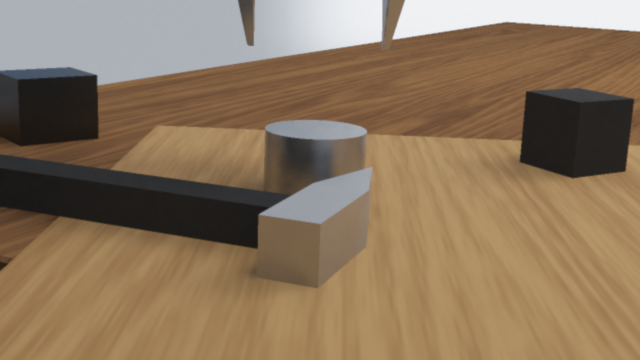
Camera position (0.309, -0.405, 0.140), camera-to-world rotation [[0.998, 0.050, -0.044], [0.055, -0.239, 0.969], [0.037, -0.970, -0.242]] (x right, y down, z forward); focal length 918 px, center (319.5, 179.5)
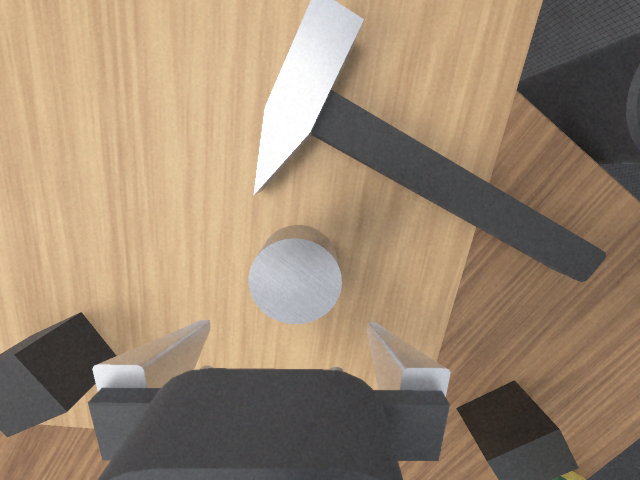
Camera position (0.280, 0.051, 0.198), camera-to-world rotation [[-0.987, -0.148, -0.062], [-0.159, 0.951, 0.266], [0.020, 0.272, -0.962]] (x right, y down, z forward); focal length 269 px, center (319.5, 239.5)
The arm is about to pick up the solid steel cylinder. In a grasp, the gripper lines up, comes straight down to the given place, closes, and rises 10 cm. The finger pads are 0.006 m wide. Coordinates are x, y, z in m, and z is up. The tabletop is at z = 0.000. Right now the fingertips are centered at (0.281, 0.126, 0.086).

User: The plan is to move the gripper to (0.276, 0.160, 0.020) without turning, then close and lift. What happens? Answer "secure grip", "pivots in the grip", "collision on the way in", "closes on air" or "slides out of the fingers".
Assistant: slides out of the fingers
